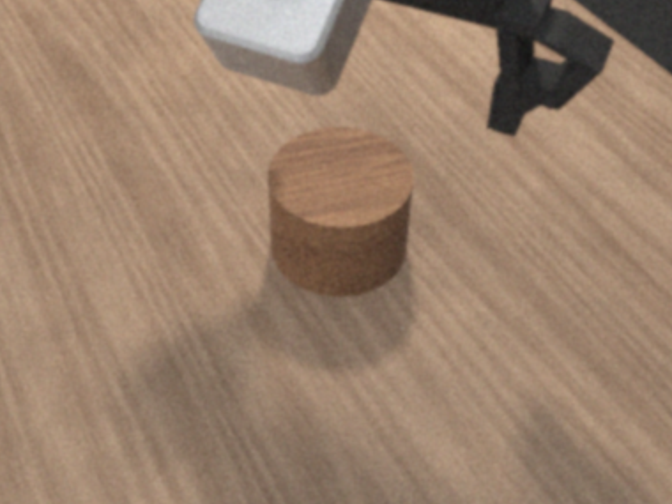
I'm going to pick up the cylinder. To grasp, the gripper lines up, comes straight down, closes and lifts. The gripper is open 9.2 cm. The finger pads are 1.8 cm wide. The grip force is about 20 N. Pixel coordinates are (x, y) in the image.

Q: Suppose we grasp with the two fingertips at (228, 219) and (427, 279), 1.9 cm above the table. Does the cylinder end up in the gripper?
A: Yes
